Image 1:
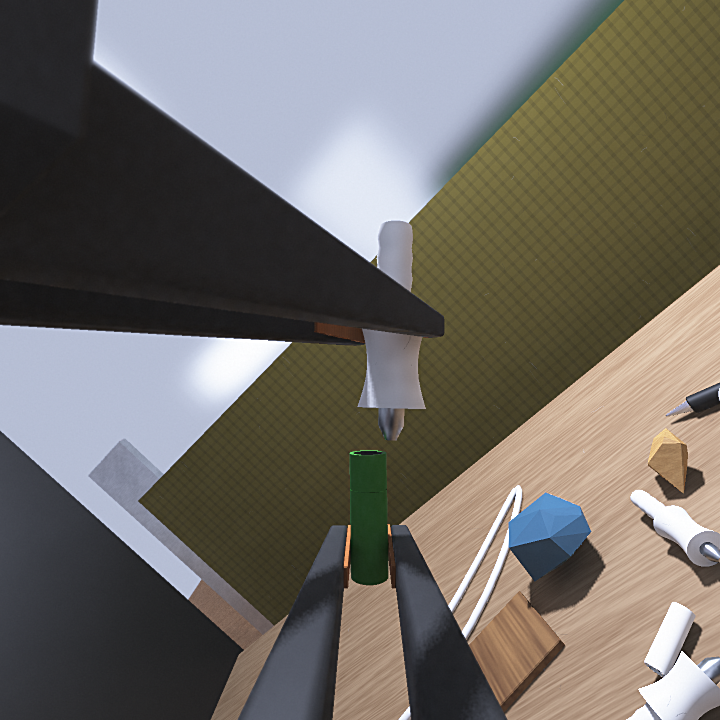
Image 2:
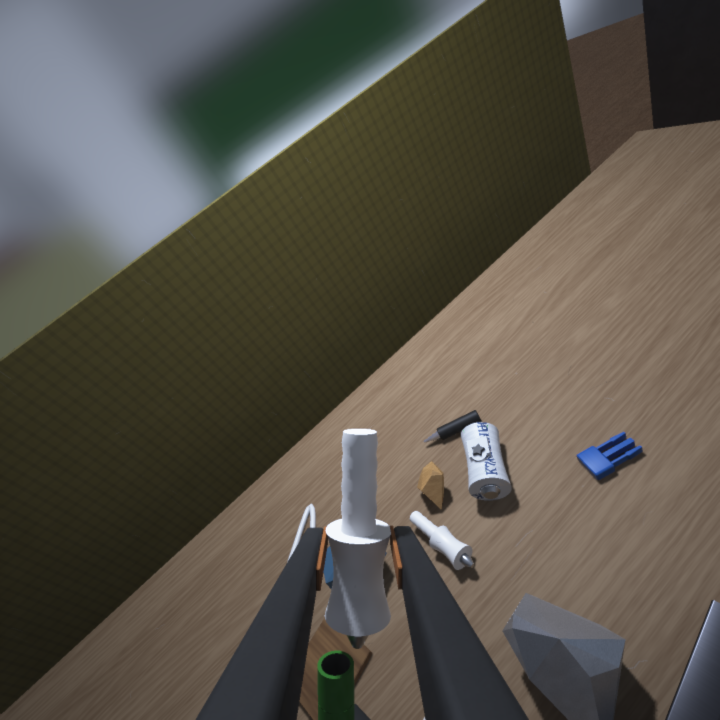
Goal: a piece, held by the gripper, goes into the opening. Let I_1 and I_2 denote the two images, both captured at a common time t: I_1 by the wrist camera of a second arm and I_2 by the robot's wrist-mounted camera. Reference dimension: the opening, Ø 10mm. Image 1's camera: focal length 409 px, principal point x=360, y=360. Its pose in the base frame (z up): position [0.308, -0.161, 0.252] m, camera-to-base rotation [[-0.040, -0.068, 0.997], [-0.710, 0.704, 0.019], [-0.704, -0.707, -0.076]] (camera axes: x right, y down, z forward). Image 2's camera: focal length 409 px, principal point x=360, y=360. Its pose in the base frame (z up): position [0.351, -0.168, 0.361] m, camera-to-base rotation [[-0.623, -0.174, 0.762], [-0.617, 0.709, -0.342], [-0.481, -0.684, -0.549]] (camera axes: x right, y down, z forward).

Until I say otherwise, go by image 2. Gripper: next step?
Tilt the piece's back end 2.3° to the near side, pivoting on its tip. Shift the piece 8 mm left and 3 mm to the near side. Then guide it straight in.
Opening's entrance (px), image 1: x=367, y=452
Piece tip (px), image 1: x=390, y=440
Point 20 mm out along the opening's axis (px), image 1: x=367, y=393
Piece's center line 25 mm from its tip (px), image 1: x=392, y=365
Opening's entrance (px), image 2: x=335, y=664
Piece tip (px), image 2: x=357, y=645
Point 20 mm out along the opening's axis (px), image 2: x=334, y=606
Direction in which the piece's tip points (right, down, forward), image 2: [-0.01, 1.00, -0.01]
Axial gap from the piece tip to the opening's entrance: 4 mm
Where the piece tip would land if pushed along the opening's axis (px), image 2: x=357, y=657
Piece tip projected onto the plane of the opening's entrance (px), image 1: x=390, y=453
